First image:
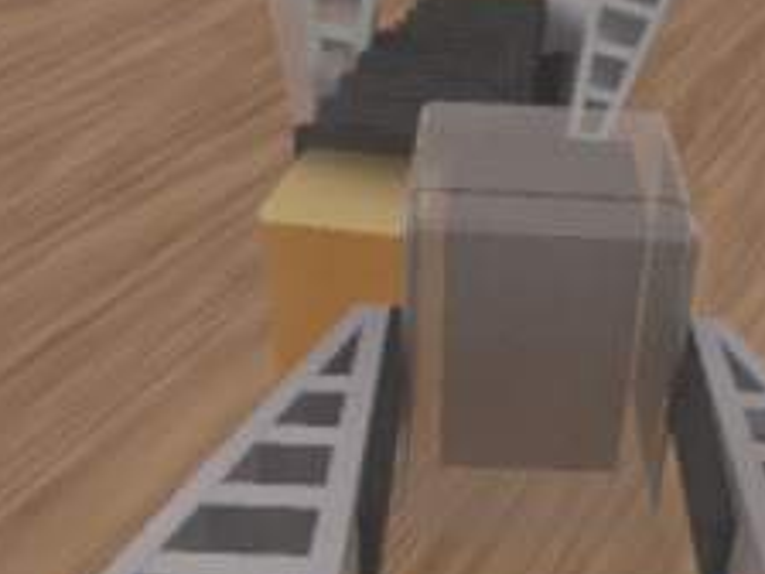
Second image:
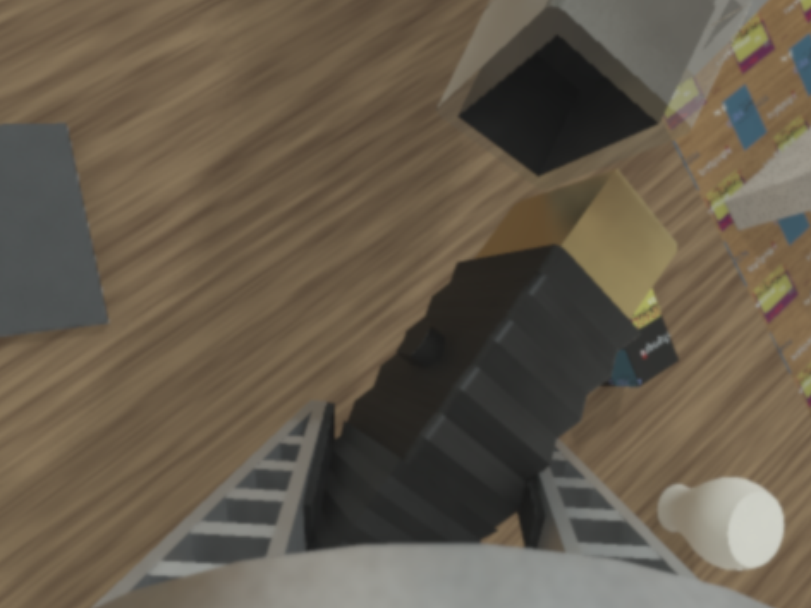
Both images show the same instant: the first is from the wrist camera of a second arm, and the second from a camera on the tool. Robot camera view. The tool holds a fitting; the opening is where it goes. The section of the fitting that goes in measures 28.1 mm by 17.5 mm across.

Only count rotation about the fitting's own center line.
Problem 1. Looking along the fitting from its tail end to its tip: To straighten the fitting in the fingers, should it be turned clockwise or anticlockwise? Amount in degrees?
Anticlockwise, 24.2°
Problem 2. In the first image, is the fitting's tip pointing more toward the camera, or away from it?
Toward
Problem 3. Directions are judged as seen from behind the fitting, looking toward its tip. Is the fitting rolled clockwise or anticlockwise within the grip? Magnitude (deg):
Clockwise, 24.2°
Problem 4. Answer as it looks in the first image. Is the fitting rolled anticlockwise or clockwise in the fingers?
Anticlockwise
